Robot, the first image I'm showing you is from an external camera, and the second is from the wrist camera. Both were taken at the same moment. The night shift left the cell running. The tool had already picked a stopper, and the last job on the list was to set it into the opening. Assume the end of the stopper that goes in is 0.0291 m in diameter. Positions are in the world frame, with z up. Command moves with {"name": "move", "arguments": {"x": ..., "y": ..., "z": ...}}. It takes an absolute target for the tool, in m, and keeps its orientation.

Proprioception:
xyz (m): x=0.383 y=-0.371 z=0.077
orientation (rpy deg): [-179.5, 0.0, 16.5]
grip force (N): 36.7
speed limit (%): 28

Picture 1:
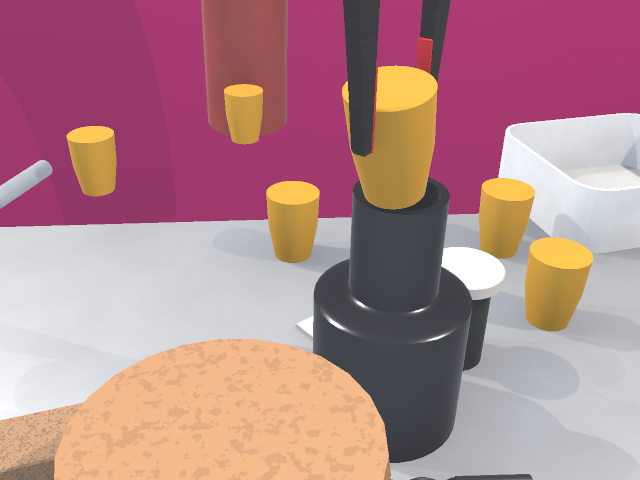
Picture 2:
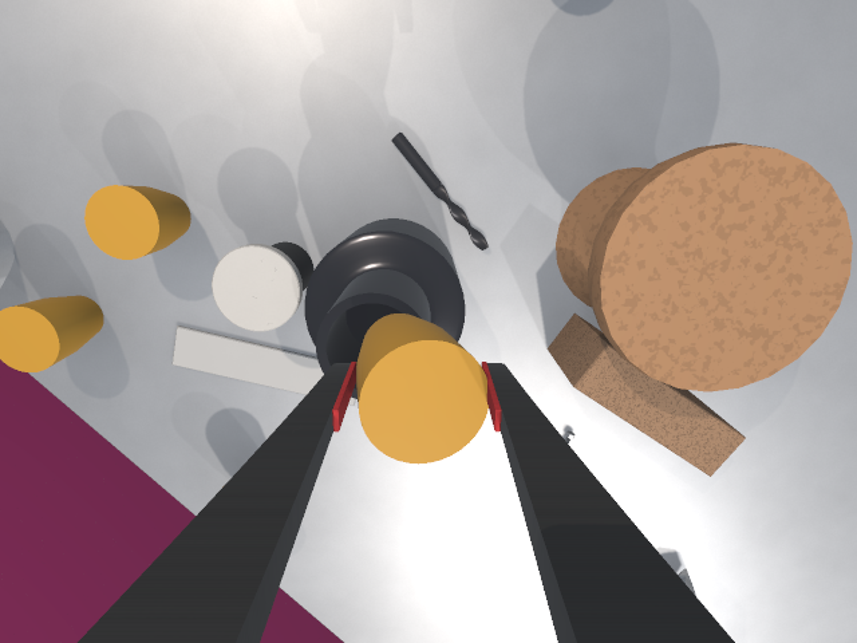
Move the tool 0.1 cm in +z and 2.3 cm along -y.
{"name": "move", "arguments": {"x": 0.383, "y": -0.394, "z": 0.078}}
